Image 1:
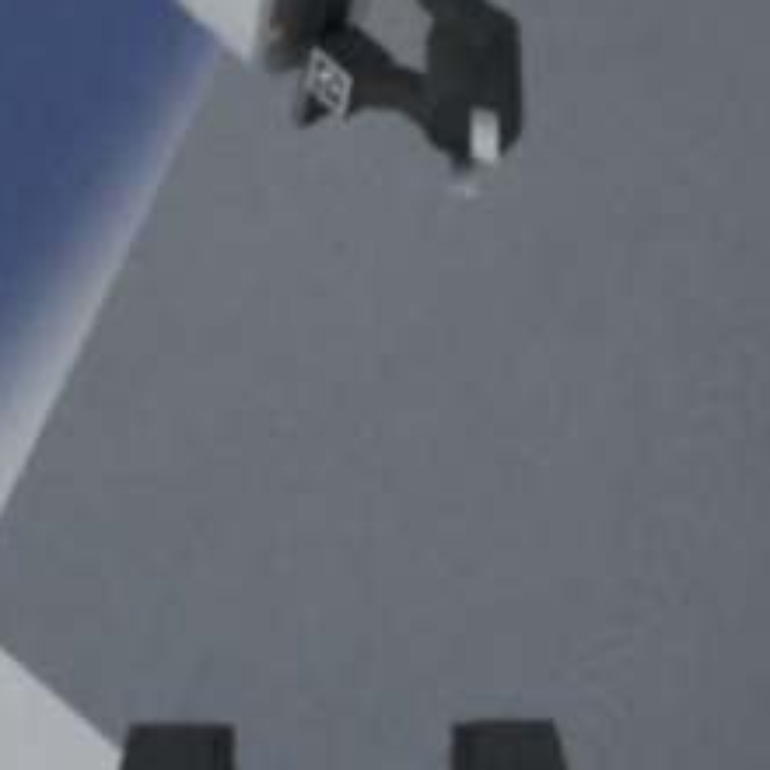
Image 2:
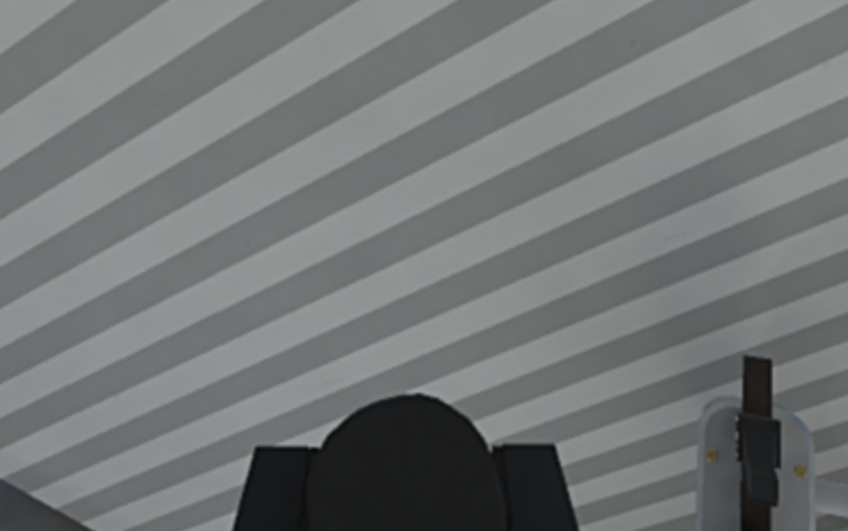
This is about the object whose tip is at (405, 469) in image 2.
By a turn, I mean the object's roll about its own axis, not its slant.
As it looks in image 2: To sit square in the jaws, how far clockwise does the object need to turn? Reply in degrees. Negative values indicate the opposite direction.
13
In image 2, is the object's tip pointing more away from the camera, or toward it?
away
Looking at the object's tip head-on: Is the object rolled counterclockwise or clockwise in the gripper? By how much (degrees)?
clockwise, 13°
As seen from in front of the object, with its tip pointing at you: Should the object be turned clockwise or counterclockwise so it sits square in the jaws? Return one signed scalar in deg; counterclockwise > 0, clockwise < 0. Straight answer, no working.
13
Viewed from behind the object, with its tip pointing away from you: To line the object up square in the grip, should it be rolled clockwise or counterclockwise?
clockwise
